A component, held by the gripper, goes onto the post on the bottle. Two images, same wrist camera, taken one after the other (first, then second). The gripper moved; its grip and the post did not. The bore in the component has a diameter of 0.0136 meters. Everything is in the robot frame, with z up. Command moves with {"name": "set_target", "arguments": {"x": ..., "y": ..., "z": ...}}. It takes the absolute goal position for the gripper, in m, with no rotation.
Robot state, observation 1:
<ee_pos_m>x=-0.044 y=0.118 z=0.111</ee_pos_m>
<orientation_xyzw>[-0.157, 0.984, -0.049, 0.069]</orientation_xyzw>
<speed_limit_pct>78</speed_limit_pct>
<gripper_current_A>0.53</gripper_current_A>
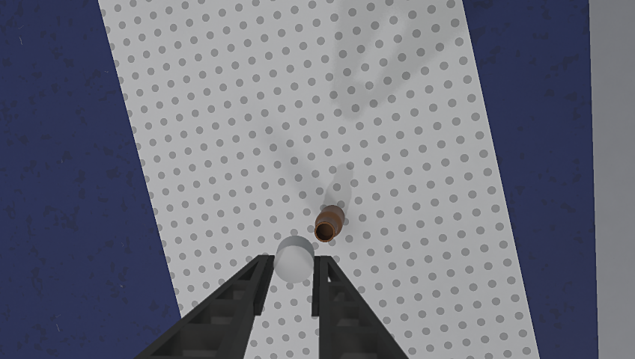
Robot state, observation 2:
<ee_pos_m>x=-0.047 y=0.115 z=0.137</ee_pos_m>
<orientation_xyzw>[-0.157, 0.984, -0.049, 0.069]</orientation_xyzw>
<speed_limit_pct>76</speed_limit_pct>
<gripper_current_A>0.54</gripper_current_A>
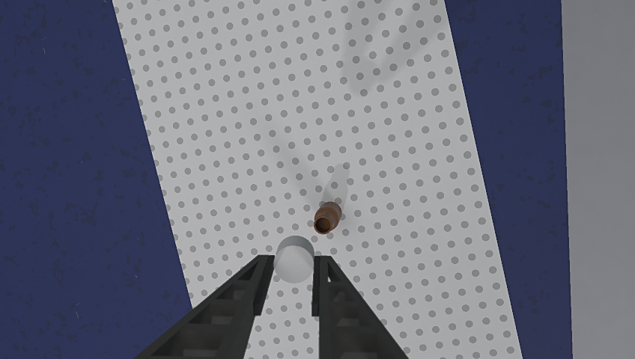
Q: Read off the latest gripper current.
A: 0.54 A
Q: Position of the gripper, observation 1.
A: x=-0.044 y=0.118 z=0.111
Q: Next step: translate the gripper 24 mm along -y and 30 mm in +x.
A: {"name": "set_target", "arguments": {"x": -0.017, "y": 0.091, "z": 0.137}}
